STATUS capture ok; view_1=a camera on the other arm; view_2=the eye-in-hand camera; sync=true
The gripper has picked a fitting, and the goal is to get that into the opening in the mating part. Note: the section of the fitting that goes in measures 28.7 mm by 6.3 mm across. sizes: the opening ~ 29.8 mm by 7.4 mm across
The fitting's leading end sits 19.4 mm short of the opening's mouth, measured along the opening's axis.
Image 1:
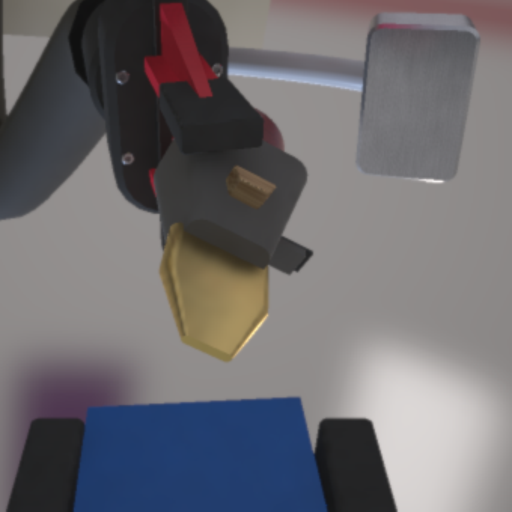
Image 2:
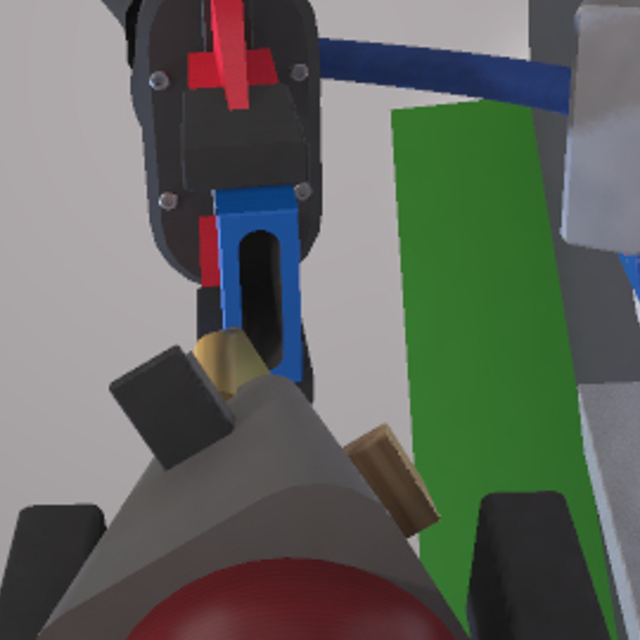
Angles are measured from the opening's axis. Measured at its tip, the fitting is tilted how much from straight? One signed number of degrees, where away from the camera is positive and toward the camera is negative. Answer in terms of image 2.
+10°
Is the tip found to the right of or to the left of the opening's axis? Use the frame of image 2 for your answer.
Left
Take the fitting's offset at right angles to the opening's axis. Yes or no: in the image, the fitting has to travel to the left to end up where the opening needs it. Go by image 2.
No
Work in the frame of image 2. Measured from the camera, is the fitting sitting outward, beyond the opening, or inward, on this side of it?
Inward
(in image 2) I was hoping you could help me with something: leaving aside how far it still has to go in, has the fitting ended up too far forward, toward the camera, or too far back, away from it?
forward
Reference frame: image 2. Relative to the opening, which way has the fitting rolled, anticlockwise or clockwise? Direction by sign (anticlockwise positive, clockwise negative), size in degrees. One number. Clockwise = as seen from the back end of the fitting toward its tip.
28
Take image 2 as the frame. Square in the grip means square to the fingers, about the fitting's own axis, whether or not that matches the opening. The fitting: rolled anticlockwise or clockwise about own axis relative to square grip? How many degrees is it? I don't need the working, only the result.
Anticlockwise, 28°
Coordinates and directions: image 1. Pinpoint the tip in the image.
[206, 349]
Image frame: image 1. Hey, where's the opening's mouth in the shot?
[195, 425]
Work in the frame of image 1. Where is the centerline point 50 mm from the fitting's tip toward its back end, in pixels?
[225, 209]
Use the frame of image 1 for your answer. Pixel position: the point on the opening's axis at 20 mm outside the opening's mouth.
[190, 337]
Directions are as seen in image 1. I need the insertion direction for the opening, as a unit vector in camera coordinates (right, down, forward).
[0.06, 0.51, -0.86]
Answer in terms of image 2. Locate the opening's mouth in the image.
[261, 302]
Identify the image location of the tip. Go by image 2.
[250, 357]
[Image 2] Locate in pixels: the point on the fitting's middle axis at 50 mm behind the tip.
[278, 597]
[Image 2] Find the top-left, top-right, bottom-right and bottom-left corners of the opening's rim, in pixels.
[237, 232], [279, 229], [284, 368], [244, 372]
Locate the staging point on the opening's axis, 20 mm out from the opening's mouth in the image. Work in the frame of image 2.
[271, 376]
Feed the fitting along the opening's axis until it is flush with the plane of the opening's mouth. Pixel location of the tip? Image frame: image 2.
[243, 288]
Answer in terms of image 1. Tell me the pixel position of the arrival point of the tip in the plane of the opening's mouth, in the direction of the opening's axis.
[213, 435]
